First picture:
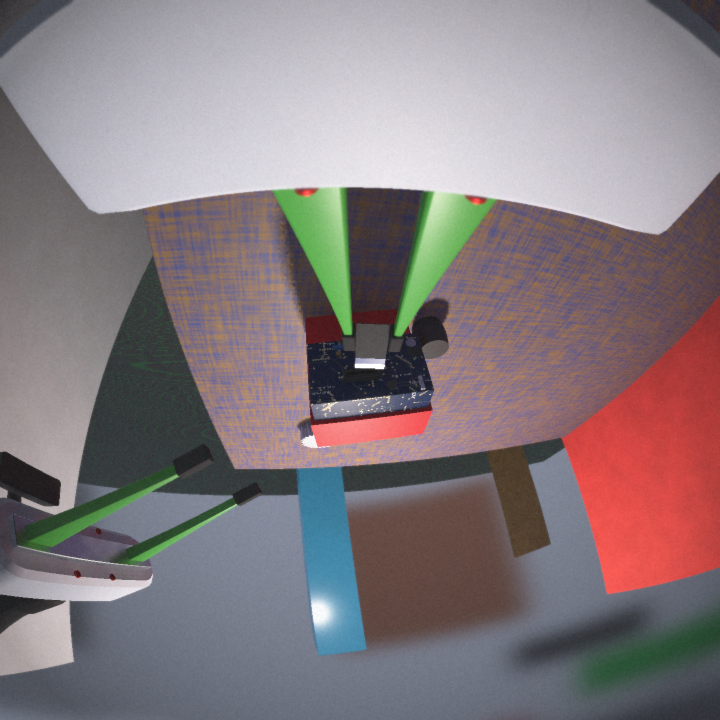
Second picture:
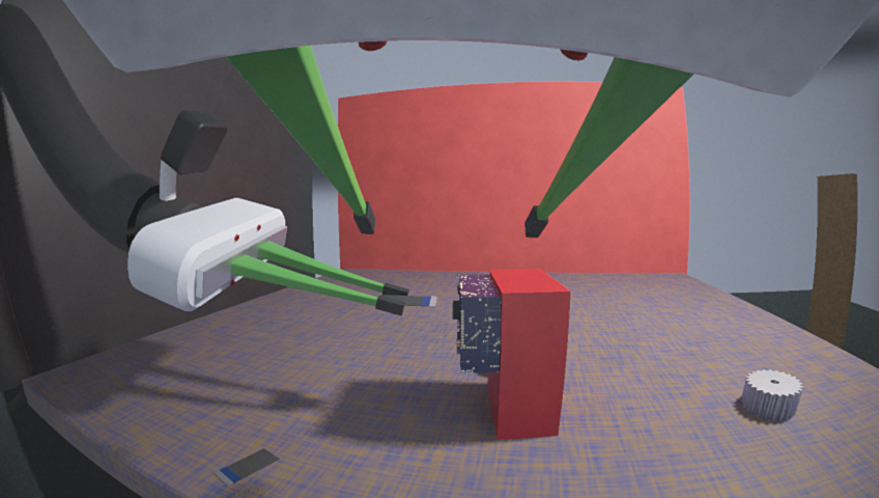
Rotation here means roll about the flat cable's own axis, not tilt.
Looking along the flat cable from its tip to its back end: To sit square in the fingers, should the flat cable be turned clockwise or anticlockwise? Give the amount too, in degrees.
0.0°
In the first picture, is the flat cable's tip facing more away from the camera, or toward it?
away
